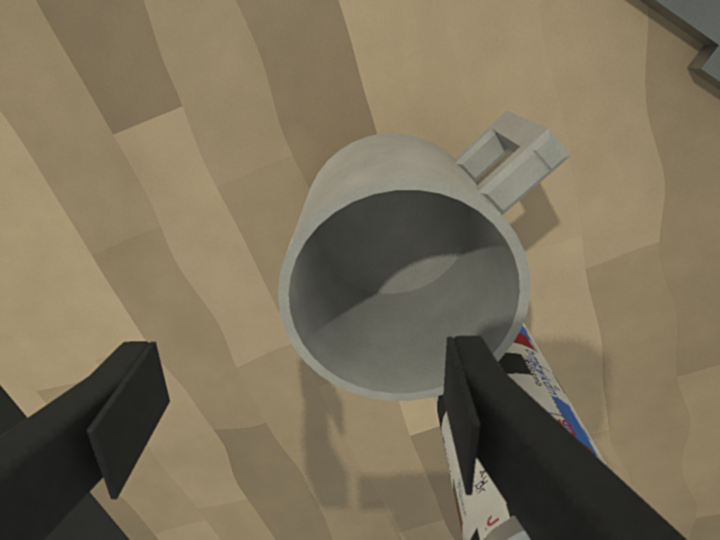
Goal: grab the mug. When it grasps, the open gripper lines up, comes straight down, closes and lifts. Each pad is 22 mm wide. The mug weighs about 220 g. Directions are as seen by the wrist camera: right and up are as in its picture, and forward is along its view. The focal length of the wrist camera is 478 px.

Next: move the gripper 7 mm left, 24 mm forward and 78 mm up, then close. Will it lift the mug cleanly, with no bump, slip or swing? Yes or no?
No
